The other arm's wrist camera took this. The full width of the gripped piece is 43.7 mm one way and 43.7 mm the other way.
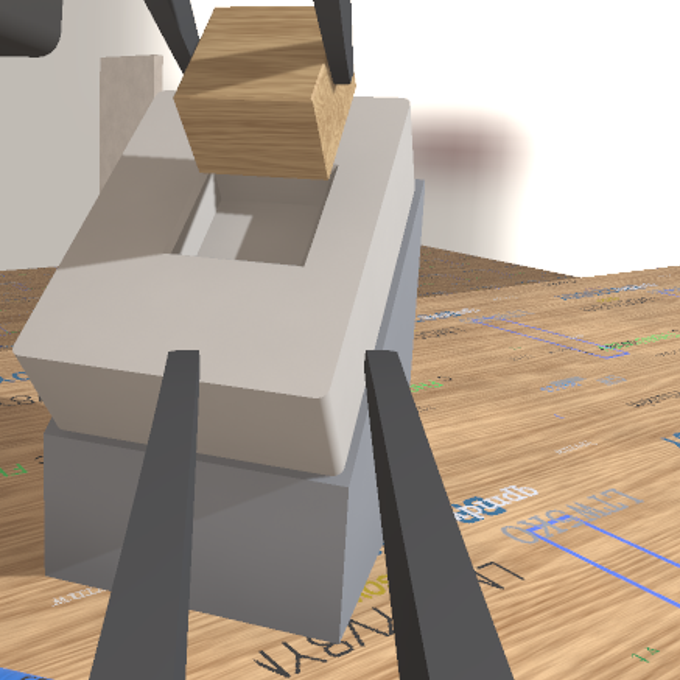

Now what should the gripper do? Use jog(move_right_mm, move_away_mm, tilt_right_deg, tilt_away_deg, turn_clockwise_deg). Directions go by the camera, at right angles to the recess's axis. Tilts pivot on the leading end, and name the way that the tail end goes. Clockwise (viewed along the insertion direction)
jog(-14.6, -8.5, 2, 4, 0)
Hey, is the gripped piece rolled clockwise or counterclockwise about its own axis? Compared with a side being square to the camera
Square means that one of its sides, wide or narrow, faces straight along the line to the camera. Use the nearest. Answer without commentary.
clockwise
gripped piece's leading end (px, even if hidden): (279, 130)
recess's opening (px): (252, 208)
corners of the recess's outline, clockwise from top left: (211, 161), (331, 168), (299, 261), (169, 249)
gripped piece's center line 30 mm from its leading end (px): (262, 59)
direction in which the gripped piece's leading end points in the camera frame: [0.21, 0.60, 0.78]
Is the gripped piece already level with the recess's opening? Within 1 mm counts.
no
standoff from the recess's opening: 23.7 mm
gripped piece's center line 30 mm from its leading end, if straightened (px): (265, 54)
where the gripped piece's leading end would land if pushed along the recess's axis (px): (289, 183)
